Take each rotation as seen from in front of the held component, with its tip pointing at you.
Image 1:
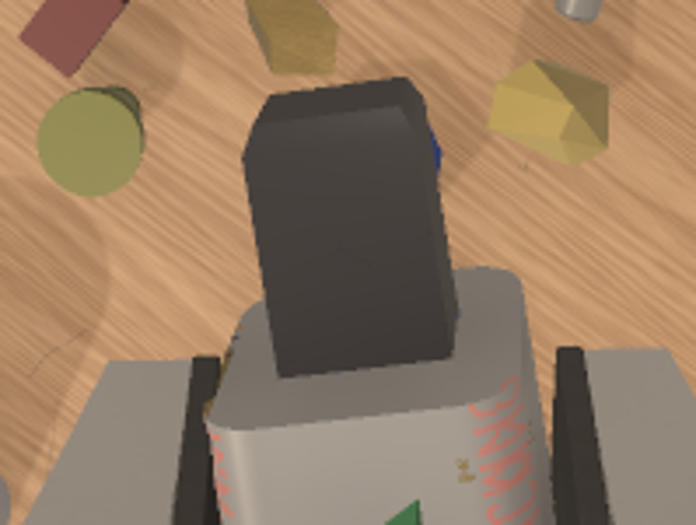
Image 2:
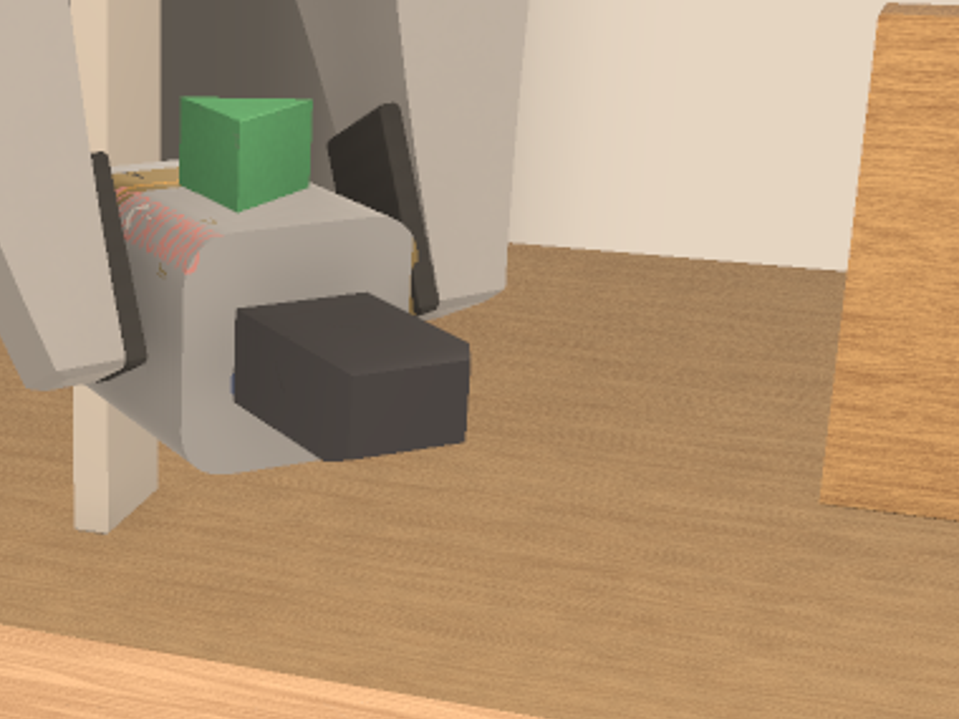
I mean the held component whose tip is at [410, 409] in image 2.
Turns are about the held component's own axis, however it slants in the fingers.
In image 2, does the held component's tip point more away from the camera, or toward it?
toward
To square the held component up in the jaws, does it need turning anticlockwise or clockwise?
anticlockwise
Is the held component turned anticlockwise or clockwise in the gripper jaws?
clockwise
